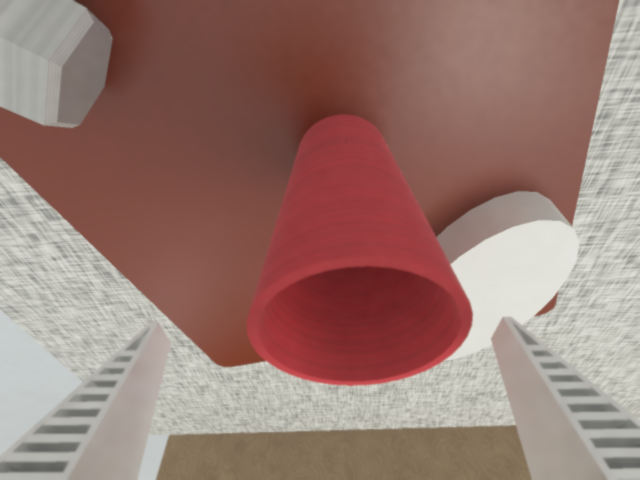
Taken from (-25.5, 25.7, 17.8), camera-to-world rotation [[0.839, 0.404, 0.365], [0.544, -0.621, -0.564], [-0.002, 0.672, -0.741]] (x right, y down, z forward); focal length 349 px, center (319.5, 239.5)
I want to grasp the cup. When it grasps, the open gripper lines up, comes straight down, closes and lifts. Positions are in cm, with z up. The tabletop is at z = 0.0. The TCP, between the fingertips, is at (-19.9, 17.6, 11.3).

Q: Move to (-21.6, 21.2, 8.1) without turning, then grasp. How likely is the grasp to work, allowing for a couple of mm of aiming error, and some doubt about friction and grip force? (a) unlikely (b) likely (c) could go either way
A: a
